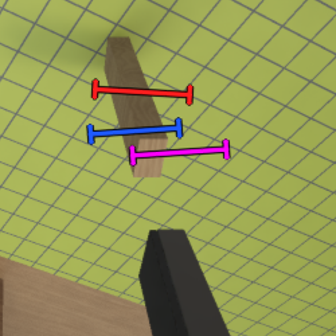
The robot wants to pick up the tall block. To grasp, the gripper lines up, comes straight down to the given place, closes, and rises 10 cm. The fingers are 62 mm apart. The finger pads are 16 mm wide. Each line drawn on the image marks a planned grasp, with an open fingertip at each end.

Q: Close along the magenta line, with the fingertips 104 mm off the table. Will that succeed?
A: No.
